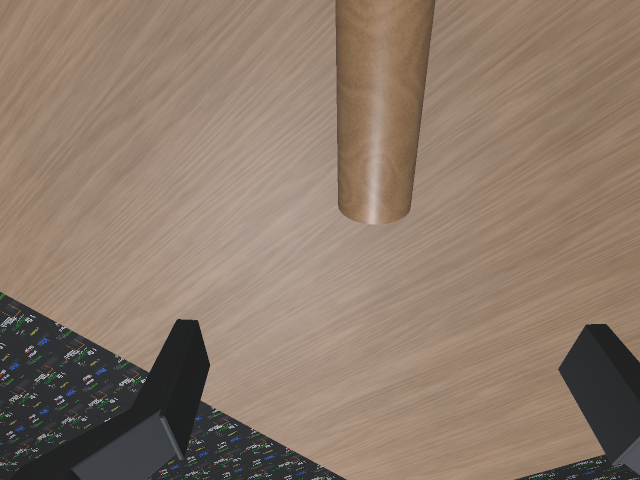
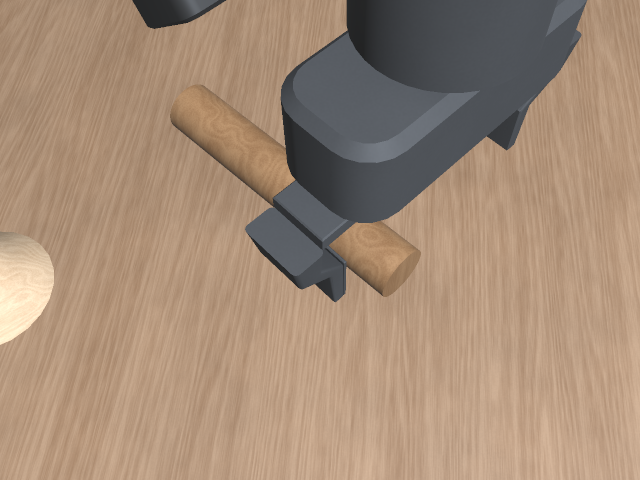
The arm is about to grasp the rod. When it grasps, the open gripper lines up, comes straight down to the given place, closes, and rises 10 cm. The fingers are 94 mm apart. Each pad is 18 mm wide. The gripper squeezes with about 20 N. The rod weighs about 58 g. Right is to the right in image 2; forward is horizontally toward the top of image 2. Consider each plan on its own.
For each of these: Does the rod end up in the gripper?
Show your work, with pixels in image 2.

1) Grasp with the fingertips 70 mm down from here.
Open fingertips: (330, 348) and (463, 226)
Their height above the table: 10 mm
Way in: clear.
The fingers overlap it by 18 mm from their tips.
Width at the pads: 28 mm
Once gripped, the pads press on it head-on.
Weight: about 58 g
Center of mass: (287, 183), 76 mm horizontally from the middle of where it's gripped
The pads can hold that.
Answer: Yes

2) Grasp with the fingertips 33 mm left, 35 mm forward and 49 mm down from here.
Open fingertips: (258, 261) and (398, 148)
Their height above the table: 31 mm
Way in: clear.
Between the pads: nothing. They close 2 mm short of it.
Answer: No

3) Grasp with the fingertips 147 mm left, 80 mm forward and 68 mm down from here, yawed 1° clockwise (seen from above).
Open fingertips: (44, 203) and (188, 108)
Their height above the table: 12 mm
Way in: a finger hits the rod at (185, 89).
Answer: No

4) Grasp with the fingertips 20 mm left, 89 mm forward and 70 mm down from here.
Open fingertips: (291, 189) and (412, 94)
Their height above the table: 10 mm
Way in: a finger hits the rod at (301, 179).
Answer: No

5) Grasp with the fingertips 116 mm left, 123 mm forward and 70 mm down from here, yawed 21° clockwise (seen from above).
Open fingertips: (106, 121) and (262, 71)
Their height above the table: 10 mm
Way in: clear.
The fingers overlap it by 14 mm from their tips.
They only catch its edge, so the first finger pushes it aside.
Answer: No
